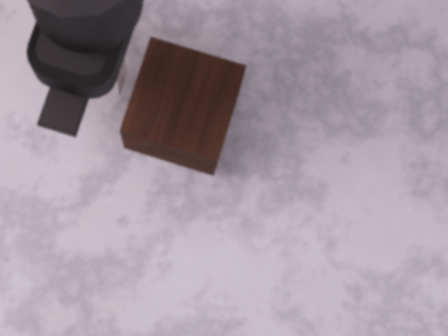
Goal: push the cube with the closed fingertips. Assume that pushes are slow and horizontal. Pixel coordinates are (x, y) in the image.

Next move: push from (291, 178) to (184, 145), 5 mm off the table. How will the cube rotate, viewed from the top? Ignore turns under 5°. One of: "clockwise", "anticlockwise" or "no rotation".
clockwise
